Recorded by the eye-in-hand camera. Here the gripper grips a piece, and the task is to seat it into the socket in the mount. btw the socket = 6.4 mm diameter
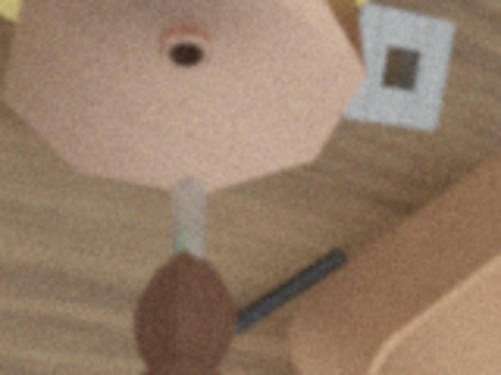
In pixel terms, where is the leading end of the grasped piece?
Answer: [189, 186]
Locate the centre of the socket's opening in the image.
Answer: [186, 55]
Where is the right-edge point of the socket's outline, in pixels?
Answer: [203, 55]
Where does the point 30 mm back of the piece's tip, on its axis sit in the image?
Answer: [184, 332]
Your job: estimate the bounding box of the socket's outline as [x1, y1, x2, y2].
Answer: [168, 42, 203, 67]
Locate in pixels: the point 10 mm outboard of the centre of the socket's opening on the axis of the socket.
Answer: [184, 93]
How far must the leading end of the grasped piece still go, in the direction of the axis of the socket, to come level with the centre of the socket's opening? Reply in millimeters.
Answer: 24.1 mm
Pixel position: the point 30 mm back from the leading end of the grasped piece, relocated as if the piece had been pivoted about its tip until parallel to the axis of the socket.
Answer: [185, 333]
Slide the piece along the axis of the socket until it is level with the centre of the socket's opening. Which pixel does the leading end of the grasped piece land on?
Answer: [192, 89]
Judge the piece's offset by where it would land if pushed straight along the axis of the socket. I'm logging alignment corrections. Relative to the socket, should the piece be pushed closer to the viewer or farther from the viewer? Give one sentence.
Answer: It should be pushed closer to the viewer.
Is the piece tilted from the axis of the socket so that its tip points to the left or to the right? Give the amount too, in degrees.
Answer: 0°
